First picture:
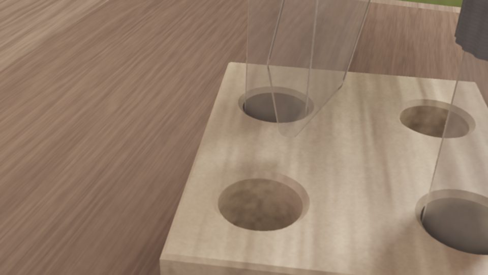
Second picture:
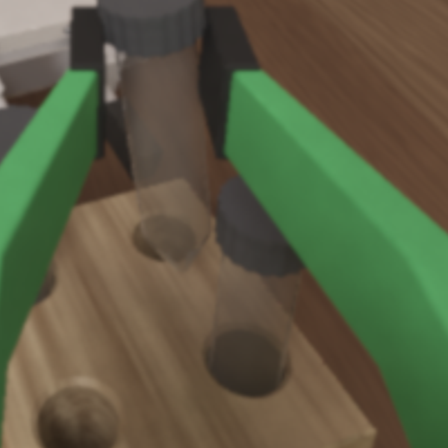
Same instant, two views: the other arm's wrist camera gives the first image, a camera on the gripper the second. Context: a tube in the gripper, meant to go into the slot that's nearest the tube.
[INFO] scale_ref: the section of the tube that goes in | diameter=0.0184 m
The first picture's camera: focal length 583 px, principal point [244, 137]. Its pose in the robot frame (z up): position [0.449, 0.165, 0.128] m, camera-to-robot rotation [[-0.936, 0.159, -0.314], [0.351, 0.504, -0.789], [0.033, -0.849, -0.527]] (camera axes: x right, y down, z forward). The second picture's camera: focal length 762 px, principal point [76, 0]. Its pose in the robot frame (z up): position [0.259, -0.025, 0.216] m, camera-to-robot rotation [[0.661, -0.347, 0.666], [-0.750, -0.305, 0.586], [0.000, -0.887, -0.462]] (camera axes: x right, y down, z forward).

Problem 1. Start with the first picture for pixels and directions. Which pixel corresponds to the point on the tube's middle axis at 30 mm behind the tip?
[320, 18]
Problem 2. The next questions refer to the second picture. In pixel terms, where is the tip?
[181, 266]
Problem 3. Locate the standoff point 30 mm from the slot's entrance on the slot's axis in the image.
[170, 156]
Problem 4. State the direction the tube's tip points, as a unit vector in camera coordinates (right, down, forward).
[0.15, 0.83, 0.53]
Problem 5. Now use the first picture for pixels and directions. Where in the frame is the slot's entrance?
[260, 198]
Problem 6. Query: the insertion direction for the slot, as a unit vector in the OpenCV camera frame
[-0.03, 0.85, 0.53]
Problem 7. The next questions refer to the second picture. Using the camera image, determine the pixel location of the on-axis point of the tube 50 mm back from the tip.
[165, 132]
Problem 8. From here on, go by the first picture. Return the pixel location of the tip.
[287, 132]
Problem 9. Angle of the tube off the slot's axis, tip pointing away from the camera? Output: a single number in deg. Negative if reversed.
-1.4
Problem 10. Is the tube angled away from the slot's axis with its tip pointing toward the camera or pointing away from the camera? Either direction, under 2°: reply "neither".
neither
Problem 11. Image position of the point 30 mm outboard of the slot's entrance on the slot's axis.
[267, 79]
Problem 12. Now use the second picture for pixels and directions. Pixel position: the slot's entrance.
[164, 234]
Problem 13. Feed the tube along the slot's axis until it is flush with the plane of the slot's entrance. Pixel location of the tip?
[179, 283]
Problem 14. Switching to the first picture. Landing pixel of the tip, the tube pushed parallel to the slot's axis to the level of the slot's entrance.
[285, 155]
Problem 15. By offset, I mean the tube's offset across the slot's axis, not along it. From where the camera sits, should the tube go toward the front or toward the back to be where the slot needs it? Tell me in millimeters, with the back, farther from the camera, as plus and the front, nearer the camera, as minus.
-18 mm
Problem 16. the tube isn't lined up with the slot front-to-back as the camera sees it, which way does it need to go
forward, toward the camera
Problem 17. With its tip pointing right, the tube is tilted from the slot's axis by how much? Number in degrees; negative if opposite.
-9.9
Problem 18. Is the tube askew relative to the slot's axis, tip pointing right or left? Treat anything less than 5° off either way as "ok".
left
